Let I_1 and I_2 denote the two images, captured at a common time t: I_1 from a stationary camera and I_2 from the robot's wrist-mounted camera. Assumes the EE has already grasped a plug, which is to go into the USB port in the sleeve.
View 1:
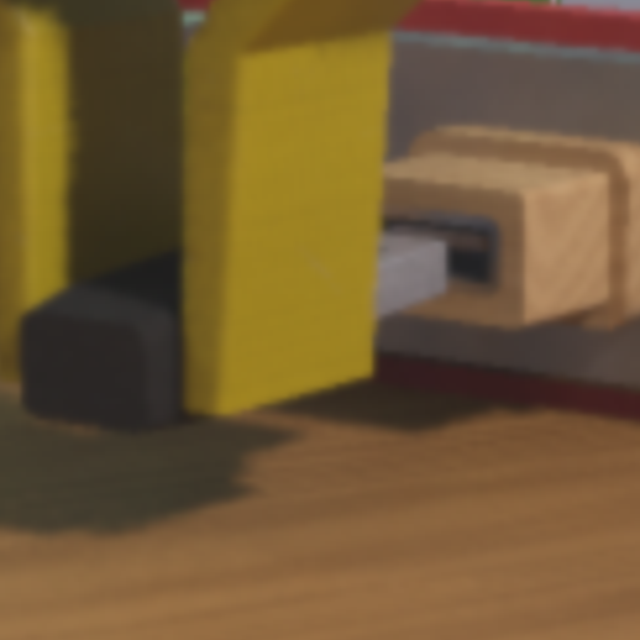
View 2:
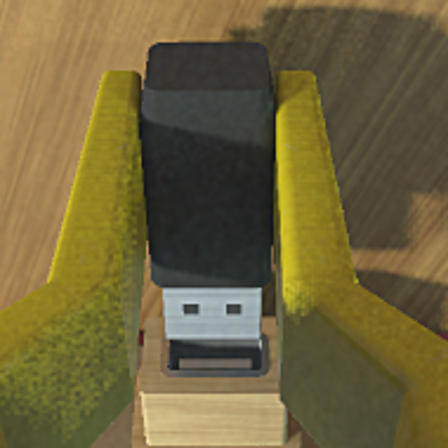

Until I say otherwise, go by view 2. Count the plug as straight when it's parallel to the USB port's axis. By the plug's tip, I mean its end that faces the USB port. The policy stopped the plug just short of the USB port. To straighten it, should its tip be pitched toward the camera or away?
Its tip should be pitched away from the camera.

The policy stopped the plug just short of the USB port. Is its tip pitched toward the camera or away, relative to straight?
Its tip is pitched toward the camera.

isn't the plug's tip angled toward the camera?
yes
